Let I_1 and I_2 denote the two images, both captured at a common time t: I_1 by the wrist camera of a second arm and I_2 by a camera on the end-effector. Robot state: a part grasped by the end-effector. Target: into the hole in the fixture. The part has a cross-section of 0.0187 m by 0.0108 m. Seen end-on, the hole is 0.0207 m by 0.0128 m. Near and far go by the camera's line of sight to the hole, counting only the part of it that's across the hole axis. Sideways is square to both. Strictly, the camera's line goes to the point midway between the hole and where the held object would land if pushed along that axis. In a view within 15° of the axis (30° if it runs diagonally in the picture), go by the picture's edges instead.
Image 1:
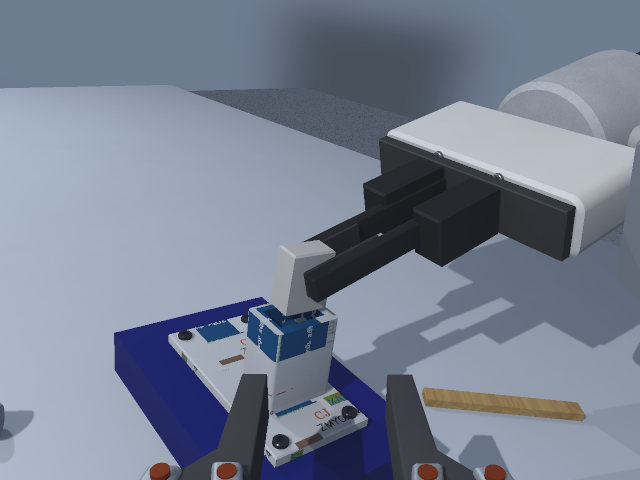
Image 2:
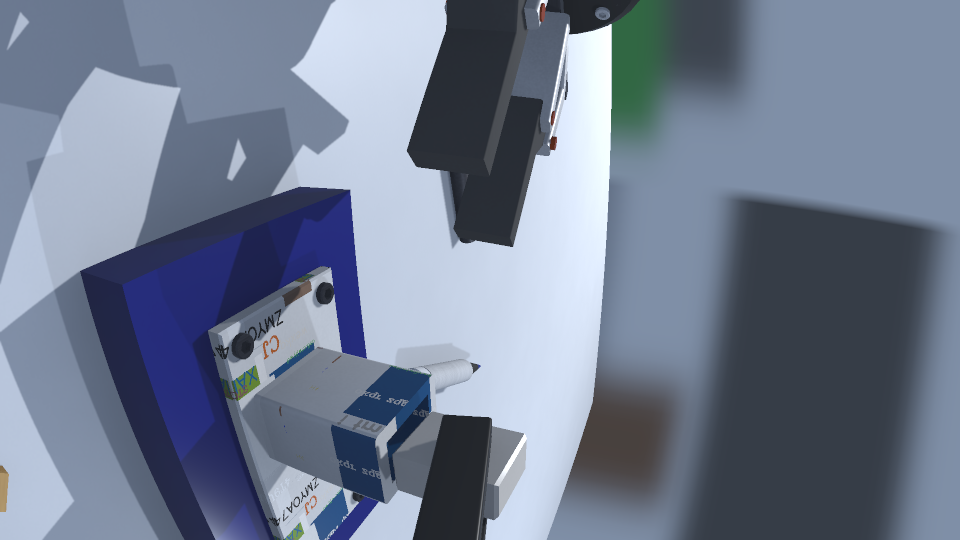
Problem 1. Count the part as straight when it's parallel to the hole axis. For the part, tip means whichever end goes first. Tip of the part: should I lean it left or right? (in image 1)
Right.

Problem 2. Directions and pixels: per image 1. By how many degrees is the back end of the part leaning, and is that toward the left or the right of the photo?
2.1°, toward the right.

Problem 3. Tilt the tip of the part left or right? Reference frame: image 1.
Right

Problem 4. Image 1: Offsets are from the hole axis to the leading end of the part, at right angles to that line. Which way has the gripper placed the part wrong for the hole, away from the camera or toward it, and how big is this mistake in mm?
Away from the camera, 2.3 mm.

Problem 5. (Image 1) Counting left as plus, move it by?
1.2 mm
